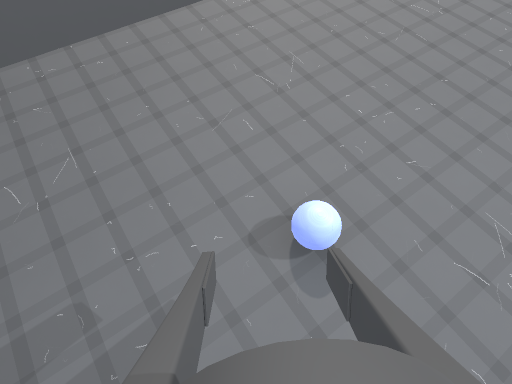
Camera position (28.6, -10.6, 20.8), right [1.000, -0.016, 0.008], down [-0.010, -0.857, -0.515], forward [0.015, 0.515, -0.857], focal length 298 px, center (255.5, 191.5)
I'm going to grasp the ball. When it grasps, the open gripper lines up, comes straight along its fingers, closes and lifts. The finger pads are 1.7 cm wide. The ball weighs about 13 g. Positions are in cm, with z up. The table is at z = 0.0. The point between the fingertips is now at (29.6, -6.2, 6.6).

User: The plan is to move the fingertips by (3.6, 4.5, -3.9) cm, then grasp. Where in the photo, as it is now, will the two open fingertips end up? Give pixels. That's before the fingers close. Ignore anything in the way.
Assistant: (278, 216) and (358, 214)

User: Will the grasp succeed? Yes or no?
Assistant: Yes
